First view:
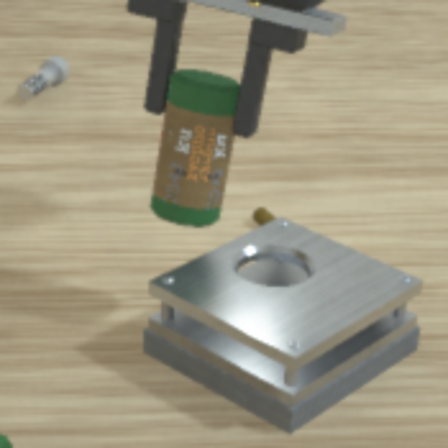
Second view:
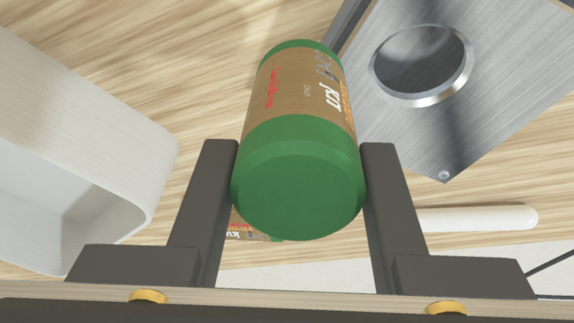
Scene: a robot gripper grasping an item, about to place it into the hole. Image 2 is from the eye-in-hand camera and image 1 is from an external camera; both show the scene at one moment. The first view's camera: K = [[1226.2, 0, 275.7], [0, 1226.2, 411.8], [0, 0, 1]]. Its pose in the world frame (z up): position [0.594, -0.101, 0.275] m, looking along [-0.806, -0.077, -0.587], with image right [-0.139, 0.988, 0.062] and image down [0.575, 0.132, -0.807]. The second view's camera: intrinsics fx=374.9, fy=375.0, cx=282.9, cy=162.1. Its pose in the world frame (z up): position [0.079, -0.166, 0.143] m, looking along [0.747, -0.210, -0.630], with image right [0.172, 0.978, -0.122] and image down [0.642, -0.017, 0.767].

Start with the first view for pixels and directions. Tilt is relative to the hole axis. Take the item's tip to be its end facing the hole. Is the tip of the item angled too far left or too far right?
Too far left
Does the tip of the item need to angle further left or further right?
Further right
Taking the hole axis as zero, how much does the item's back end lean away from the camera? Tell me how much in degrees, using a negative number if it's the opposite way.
+10
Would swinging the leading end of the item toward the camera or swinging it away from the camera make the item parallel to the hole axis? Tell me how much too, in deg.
Away, 10°
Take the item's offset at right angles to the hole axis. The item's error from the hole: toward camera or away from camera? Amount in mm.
Away from camera, 14.1 mm.
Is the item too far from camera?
Yes
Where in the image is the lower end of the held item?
(184, 216)
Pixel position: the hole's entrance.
(273, 265)
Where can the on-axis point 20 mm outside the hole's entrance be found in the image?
(276, 220)
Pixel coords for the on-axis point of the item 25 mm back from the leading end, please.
(194, 156)
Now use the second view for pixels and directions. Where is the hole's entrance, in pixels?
(418, 69)
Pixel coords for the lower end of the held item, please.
(300, 80)
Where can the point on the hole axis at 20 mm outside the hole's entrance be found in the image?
(425, 109)
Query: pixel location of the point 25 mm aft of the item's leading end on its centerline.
(299, 120)
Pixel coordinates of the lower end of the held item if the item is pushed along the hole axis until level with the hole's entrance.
(303, 57)
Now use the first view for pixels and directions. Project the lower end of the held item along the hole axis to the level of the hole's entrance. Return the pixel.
(183, 244)
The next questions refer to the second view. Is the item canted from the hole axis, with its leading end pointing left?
Yes
